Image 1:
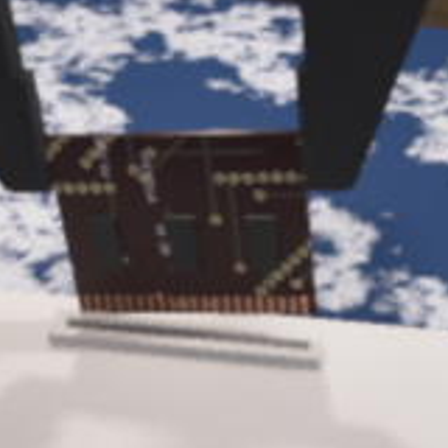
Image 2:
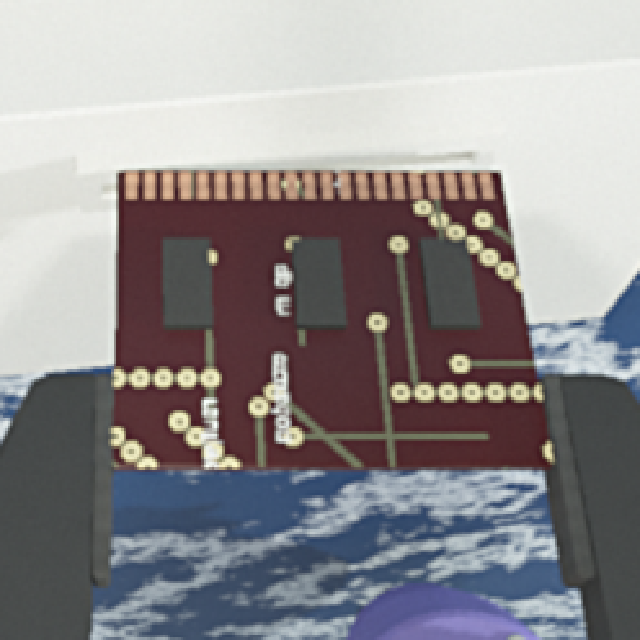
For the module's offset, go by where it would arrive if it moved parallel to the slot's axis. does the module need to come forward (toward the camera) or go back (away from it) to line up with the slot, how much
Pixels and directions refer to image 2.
back, 2.9 mm
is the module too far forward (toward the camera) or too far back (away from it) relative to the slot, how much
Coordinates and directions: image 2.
too far forward, 2.9 mm
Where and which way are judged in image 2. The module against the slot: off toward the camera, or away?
toward the camera
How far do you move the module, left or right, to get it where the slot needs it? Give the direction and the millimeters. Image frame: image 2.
2.1 mm left
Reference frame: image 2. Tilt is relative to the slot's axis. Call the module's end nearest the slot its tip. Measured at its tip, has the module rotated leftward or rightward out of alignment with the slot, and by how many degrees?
Rightward, 6°
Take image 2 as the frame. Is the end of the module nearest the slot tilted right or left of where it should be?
right
